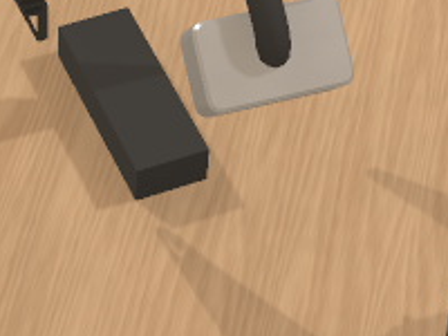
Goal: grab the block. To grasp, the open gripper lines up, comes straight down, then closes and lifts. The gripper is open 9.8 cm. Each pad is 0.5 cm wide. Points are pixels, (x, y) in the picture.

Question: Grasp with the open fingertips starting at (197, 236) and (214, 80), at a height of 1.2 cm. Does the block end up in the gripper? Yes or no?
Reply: No
